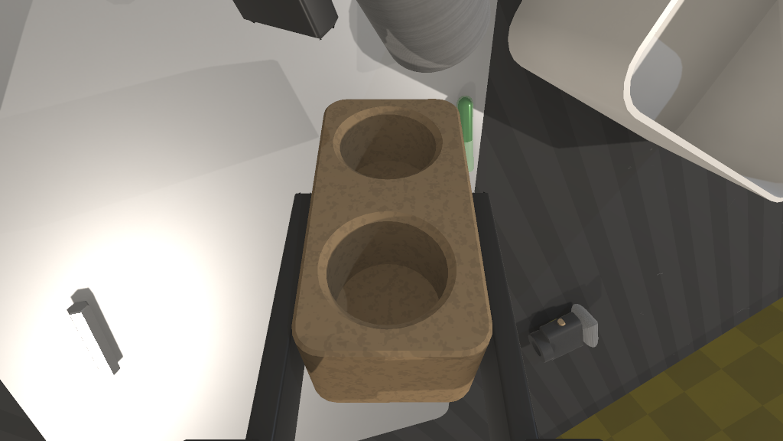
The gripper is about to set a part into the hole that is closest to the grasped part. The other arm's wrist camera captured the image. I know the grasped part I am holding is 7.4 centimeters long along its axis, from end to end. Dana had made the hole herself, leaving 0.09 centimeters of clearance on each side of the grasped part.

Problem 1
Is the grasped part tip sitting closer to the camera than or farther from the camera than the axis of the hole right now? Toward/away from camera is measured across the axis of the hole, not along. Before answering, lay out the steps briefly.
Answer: Tip at (437, 27), hole at (387, 139)
Gap along the axis ≈ 33.6 mm
Pushed straight in, it lands at (429, 122)
Its miss has a component of 18.9 px farther from the camera
Scale that way ≈ 1.94 px/mm
Offset = 18.9 / 1.94 = 9.7 mm
Answer: Farther
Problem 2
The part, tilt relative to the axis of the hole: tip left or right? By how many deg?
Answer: Right, 19°
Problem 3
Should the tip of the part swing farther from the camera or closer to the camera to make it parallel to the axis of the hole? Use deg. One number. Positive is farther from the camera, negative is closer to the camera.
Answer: -27
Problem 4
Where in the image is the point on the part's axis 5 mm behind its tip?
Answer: (432, 15)
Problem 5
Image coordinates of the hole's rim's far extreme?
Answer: (390, 109)
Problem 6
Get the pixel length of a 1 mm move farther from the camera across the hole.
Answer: 2.0
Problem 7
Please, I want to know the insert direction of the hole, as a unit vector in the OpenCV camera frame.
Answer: [0.00, 0.63, 0.78]
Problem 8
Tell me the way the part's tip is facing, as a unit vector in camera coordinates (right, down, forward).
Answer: [0.34, 0.20, 0.92]
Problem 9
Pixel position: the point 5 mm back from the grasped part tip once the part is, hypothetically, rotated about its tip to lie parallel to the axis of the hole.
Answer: (438, 9)
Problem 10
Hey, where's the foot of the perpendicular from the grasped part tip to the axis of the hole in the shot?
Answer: (386, 44)
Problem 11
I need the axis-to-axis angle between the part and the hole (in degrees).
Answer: 33°
